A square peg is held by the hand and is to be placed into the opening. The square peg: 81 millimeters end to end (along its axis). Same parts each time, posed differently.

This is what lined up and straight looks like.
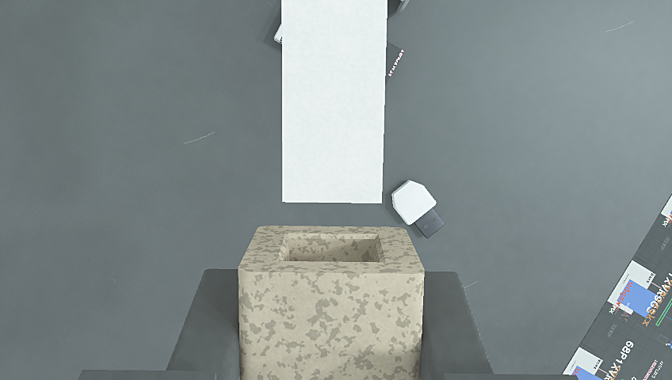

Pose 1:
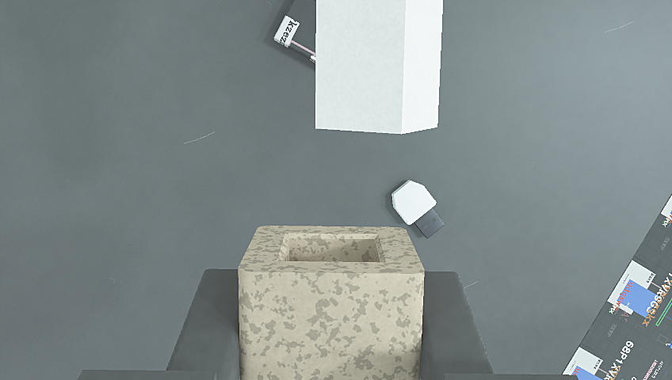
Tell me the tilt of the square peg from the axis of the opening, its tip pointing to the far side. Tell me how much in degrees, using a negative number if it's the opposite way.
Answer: 0
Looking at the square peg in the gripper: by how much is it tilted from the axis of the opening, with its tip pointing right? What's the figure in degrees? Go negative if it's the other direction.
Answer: 0
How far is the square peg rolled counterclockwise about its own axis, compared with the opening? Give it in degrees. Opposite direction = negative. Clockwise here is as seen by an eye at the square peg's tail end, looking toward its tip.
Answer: -30
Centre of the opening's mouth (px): x=331, y=246
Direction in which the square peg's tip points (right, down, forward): [-0.01, 0.98, 0.19]

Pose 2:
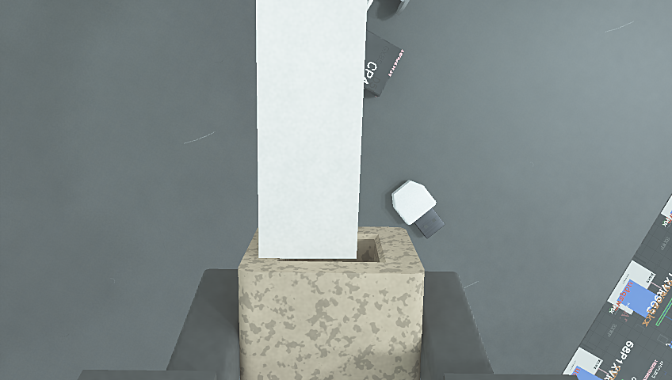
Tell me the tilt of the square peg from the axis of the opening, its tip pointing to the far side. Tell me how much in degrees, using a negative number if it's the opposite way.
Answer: 7
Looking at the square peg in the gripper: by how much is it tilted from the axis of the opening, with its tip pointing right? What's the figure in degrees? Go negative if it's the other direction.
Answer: -1
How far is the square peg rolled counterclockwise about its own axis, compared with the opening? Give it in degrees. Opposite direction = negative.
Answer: 3
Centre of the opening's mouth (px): x=331, y=246
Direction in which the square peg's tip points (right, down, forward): [-0.03, 0.95, 0.31]

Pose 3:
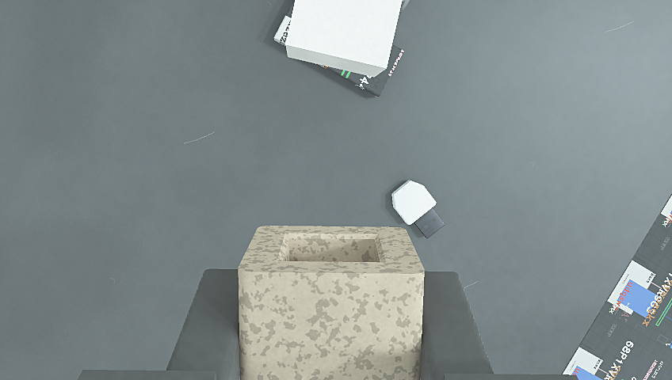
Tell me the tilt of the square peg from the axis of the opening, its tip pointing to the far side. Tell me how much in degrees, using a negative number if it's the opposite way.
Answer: -6
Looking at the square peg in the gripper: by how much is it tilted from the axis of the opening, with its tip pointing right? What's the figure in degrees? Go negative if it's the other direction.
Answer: -12
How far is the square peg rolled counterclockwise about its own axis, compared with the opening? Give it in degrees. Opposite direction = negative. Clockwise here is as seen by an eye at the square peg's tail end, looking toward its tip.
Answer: 3
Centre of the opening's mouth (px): x=331, y=246
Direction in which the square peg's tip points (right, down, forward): [-0.22, 0.97, 0.08]

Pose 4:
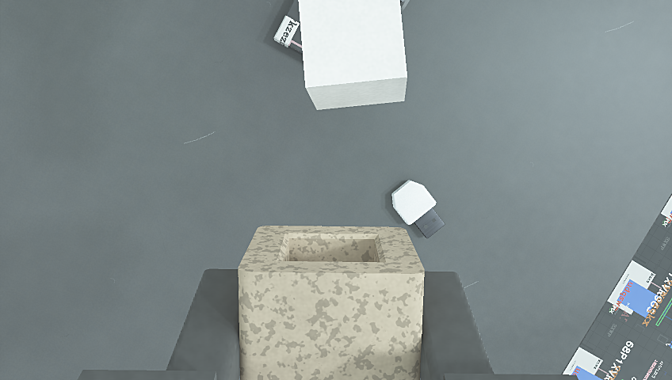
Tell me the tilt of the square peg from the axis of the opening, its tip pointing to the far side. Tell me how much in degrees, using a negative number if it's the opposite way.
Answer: -16
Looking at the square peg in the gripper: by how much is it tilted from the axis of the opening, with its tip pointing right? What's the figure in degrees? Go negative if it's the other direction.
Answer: 6
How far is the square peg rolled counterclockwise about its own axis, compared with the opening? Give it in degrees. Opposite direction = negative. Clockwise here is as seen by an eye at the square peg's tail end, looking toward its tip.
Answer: -4
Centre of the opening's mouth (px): x=331, y=246
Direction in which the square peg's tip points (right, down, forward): [0.08, 0.99, -0.10]

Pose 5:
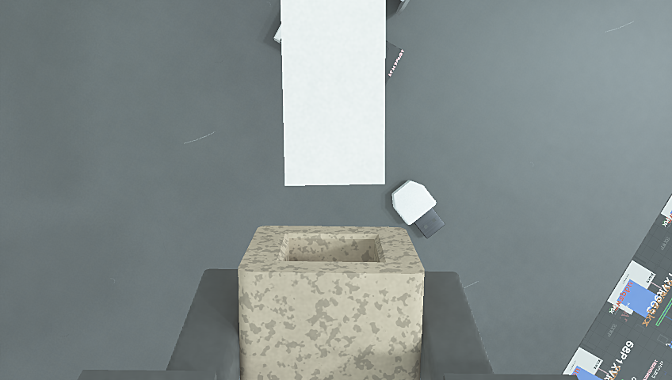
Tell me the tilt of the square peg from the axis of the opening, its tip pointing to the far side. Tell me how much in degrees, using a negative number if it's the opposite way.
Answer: -1
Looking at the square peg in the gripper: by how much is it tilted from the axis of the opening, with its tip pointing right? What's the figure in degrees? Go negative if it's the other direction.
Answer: 1
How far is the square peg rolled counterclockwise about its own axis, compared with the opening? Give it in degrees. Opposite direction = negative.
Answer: 3
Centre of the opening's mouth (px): x=331, y=246
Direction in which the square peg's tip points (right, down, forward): [0.01, 0.98, 0.18]

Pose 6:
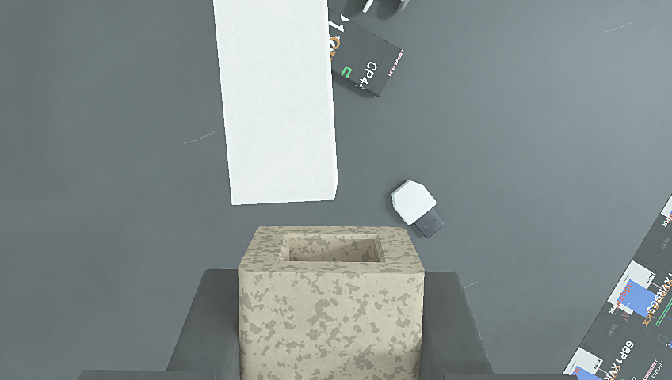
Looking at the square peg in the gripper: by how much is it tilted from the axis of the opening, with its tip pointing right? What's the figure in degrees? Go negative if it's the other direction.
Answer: 4
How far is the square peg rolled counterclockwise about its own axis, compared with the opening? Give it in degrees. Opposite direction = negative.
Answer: -2
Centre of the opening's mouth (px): x=331, y=246
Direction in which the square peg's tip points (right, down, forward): [0.06, 0.98, 0.19]
